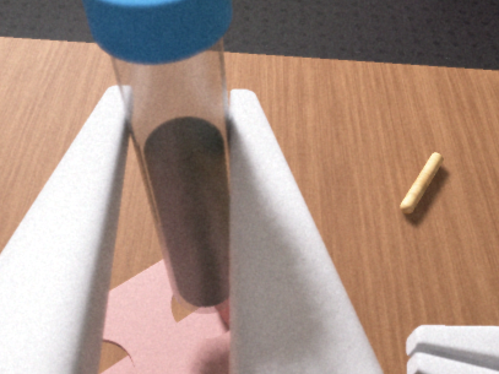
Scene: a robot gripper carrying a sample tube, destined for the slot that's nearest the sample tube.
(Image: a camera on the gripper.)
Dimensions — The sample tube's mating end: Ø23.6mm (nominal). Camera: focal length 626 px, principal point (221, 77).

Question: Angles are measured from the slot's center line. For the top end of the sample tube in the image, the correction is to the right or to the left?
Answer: right
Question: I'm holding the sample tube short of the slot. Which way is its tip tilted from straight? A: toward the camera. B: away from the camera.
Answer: B
